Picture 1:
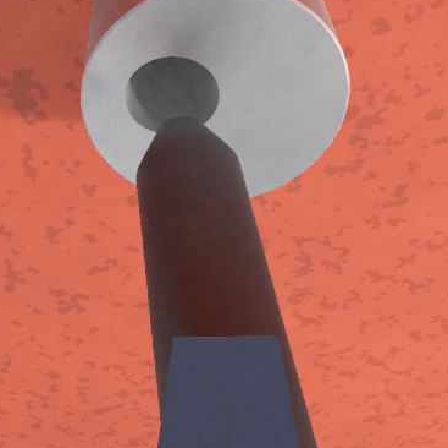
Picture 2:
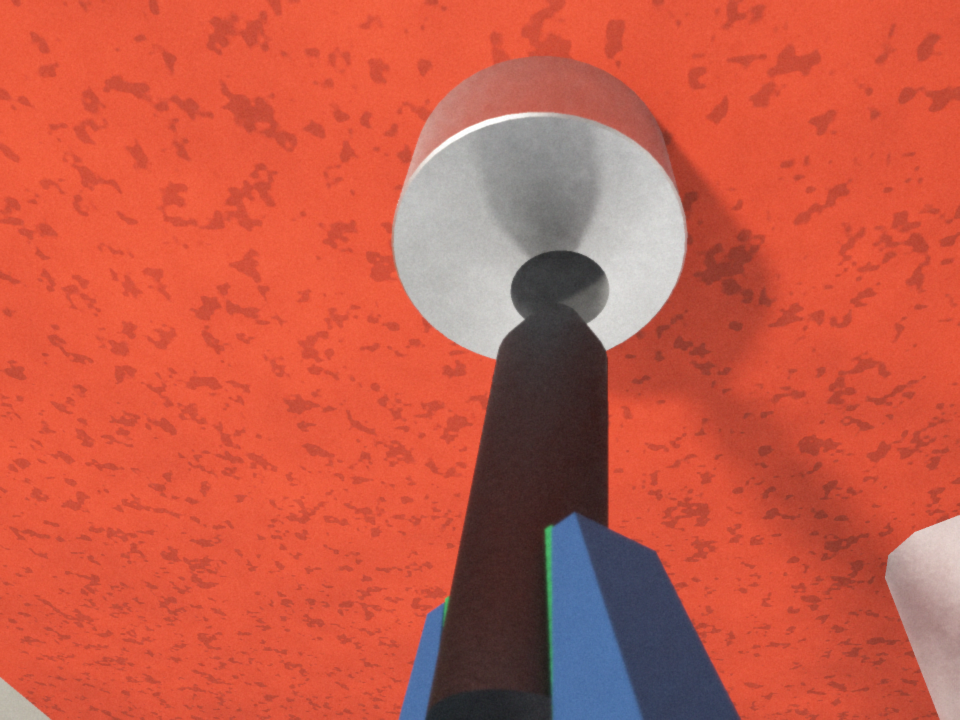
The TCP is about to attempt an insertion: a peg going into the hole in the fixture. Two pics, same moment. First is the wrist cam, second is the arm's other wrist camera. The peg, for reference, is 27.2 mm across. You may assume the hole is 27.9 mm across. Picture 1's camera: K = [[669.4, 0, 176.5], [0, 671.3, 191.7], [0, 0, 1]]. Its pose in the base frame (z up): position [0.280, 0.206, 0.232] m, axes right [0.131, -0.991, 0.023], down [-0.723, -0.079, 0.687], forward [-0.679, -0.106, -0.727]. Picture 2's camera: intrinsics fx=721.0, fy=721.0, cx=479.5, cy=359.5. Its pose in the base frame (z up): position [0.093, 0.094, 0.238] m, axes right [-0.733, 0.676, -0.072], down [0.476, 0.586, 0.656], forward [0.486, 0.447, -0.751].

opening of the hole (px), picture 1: (172, 97)
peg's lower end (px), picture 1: (181, 136)
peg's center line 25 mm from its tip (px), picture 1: (193, 199)
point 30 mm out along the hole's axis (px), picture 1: (174, 164)
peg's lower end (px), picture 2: (555, 325)
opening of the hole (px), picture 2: (559, 292)
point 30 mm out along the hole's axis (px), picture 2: (560, 362)
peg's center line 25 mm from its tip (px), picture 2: (549, 385)
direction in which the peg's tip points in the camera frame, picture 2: [0.14, -0.61, 0.78]
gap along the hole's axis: 18 mm
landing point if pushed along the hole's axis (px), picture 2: (555, 286)
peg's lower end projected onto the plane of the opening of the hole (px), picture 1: (179, 98)
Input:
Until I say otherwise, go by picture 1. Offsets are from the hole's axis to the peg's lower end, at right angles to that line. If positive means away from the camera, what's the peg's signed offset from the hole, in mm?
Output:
+1 mm
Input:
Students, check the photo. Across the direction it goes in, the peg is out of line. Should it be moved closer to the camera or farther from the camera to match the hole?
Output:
Closer
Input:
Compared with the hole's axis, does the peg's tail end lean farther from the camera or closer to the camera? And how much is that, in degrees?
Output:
0.3° farther
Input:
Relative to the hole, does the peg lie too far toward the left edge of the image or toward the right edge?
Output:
It lies too far toward the right edge.
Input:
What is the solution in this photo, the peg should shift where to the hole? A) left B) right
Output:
A
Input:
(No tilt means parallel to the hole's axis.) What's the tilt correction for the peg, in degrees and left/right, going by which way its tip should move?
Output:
5.1° right
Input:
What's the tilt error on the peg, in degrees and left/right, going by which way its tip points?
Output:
5.1° left
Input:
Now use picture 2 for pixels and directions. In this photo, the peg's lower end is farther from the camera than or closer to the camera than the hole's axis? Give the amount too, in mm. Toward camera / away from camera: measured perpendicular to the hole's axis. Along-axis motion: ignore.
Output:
2 mm closer
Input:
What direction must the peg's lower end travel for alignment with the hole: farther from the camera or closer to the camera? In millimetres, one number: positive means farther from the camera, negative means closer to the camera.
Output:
+2
